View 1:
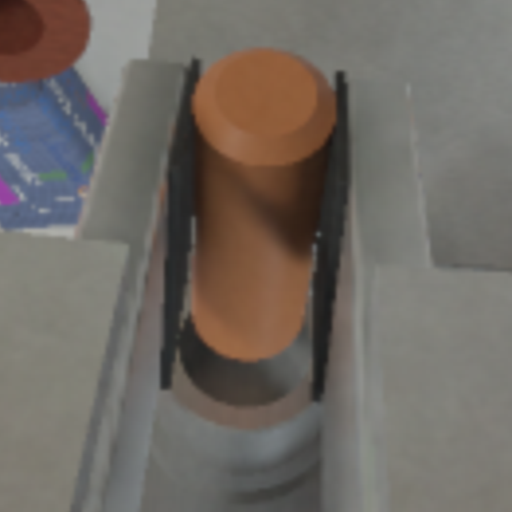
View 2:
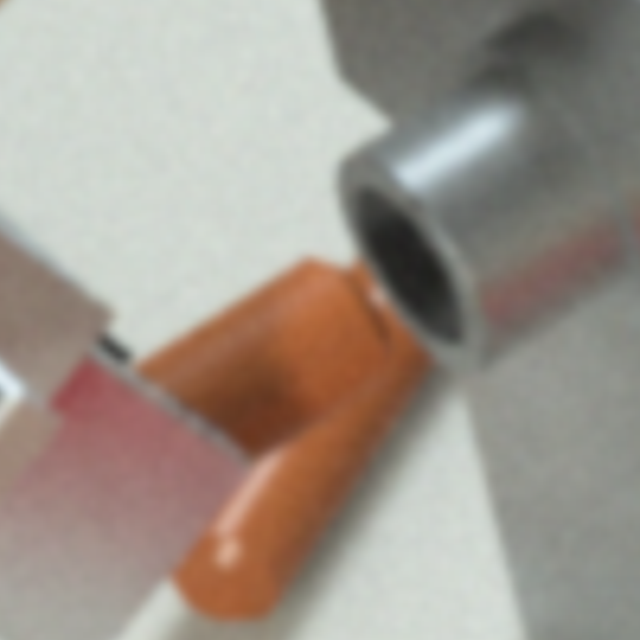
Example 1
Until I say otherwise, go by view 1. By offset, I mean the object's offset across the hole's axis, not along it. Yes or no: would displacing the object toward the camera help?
Yes
